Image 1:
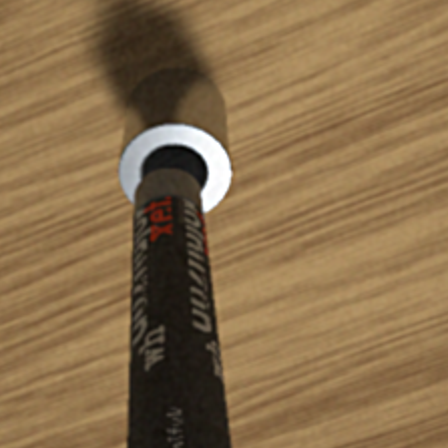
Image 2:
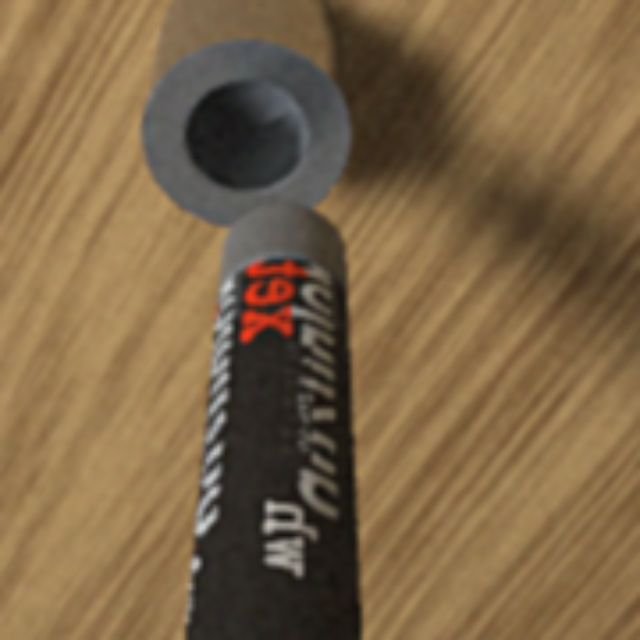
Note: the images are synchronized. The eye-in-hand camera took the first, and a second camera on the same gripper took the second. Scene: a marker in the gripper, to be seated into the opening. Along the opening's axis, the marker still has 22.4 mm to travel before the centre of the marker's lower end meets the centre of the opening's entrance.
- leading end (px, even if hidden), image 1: (167, 196)
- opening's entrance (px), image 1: (174, 173)
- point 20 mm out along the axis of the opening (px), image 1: (173, 217)
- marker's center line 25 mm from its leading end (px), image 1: (170, 259)
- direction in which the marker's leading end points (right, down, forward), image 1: [-0.05, -0.35, 0.94]
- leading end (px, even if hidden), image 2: (284, 252)
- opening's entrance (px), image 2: (246, 138)
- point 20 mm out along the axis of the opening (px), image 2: (242, 204)
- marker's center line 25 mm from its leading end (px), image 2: (281, 372)
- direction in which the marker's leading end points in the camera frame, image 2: [0.02, -0.44, 0.90]
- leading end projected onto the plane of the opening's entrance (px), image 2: (283, 174)
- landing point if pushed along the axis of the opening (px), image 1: (170, 148)
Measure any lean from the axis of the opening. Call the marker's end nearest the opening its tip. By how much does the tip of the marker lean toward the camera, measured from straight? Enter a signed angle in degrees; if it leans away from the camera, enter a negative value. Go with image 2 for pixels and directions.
3.6°
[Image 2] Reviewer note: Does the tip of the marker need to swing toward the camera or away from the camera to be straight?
The tip needs to swing 3.6° away from the camera.
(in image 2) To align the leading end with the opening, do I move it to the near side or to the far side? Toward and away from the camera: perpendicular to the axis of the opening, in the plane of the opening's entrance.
near side
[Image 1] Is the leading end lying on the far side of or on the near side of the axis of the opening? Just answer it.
near side
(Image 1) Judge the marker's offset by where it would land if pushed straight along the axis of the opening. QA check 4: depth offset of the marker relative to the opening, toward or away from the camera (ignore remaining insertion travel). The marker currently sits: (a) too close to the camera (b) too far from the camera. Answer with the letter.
a
